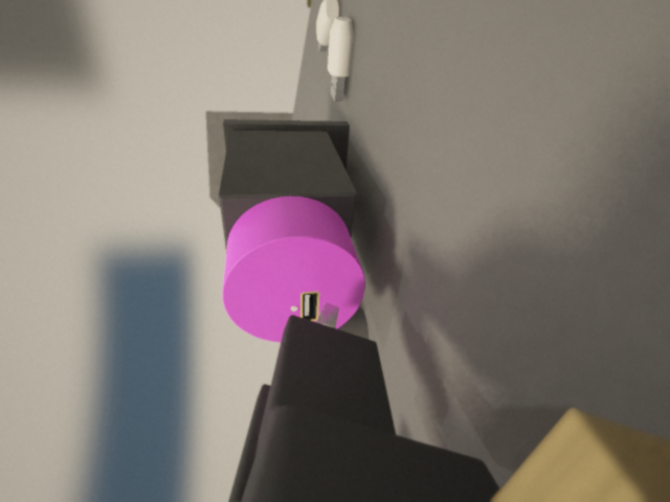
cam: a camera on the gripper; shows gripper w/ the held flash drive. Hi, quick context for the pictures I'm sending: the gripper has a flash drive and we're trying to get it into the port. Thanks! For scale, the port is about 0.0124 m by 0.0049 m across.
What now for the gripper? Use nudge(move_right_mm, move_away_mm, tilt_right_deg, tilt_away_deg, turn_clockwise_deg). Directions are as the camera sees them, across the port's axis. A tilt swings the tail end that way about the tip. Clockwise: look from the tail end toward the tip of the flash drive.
nudge(-4.4, 3.2, 15, 11, -18)
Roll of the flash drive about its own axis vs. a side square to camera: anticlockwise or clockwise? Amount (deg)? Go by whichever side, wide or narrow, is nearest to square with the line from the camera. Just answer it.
clockwise, 11.0°
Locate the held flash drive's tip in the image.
(325, 318)
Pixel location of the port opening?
(309, 306)
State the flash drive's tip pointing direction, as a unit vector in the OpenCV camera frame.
[0.11, -0.46, 0.88]
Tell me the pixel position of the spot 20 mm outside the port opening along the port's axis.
(317, 355)
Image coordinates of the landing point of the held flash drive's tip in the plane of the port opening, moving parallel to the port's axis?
(321, 297)
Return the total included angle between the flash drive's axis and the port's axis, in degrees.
18.9°
